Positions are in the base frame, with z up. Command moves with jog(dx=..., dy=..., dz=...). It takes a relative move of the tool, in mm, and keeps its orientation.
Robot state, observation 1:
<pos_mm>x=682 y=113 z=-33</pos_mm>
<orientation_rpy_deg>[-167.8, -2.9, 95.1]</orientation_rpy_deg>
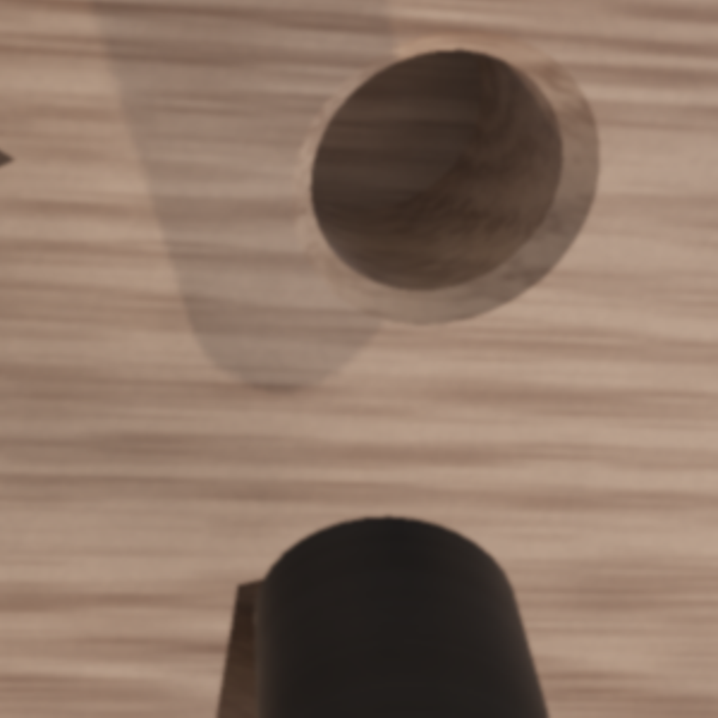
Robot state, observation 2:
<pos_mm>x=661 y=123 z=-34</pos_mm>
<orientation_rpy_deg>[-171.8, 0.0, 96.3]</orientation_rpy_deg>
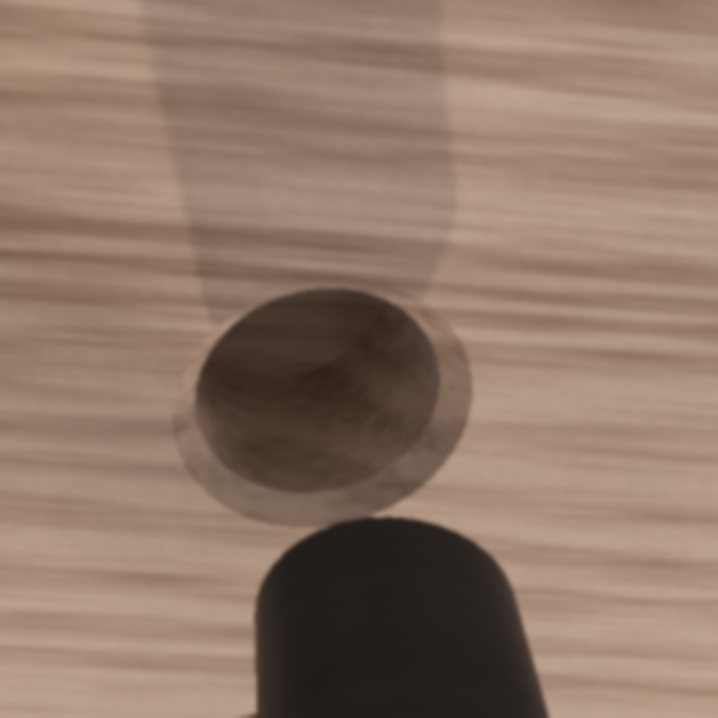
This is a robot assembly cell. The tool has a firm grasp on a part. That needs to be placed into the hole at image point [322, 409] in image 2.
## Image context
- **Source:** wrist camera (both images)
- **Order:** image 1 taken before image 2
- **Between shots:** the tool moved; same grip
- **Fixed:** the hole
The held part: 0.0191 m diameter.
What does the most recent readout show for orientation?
[-171.8, 0.0, 96.3]

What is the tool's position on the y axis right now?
123

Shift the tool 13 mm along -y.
jog(dx=0, dy=-13, dz=0)

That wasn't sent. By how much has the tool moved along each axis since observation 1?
x=-21 y=10 z=-1
